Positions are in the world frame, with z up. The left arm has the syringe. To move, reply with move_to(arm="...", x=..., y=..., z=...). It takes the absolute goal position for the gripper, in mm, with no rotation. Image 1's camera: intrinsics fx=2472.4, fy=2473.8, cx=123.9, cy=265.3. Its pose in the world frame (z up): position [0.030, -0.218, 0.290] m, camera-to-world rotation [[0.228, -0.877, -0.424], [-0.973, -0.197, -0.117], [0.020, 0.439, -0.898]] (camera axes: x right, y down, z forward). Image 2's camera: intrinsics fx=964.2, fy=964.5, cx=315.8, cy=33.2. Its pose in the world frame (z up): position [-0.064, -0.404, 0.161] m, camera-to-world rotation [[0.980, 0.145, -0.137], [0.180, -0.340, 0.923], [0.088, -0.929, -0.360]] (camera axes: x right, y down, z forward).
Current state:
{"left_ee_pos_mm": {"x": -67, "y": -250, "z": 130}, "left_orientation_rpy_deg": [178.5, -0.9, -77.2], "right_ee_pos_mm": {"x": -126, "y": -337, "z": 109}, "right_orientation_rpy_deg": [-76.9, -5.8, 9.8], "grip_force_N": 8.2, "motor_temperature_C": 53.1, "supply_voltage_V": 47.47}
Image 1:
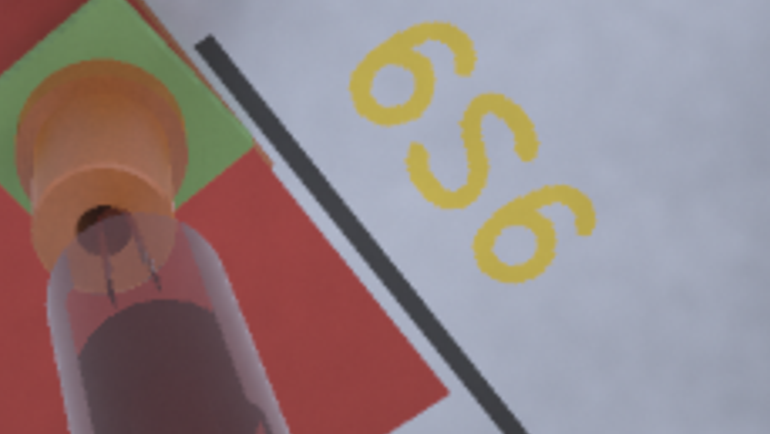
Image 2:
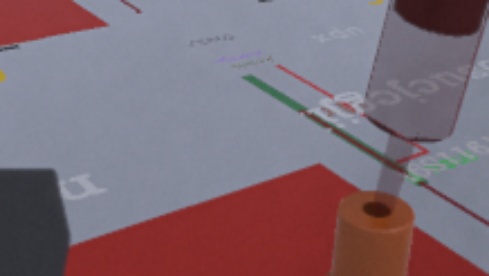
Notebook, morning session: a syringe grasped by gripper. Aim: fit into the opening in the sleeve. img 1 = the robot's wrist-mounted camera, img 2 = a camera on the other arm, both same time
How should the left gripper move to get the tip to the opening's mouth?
move_to(arm="left", x=-68, y=-249, z=129)
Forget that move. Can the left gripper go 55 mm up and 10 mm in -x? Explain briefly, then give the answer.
Now at {"x": -67, "y": -250, "z": 130}
Move by {"x": -10, "y": 0, "z": 55}
x: -67 - 10 = -77
y: -250 + 0 = -250
z: 130 + 55 = 185
Answer: move_to(arm="left", x=-77, y=-250, z=185)
